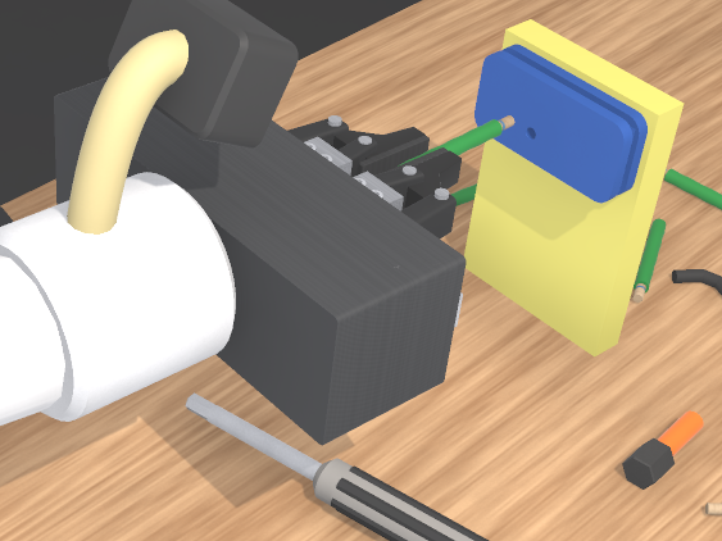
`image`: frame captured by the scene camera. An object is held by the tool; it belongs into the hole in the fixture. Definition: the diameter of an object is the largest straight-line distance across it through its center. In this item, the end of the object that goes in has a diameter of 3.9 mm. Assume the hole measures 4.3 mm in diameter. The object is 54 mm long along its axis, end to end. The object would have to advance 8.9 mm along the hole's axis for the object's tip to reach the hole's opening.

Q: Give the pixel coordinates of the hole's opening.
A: [530, 133]
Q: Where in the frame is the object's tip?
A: [510, 120]
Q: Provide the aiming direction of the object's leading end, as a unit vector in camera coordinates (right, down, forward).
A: [0.75, -0.42, 0.51]
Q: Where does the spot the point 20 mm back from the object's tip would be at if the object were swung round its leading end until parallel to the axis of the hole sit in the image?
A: [470, 138]
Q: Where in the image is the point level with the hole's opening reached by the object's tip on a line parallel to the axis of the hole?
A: [528, 112]
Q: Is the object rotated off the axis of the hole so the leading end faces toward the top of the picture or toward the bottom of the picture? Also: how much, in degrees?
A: 1° up
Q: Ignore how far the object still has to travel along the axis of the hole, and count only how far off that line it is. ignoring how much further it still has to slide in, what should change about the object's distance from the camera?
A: make it farther
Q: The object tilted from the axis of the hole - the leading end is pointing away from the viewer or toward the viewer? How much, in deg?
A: 1° away
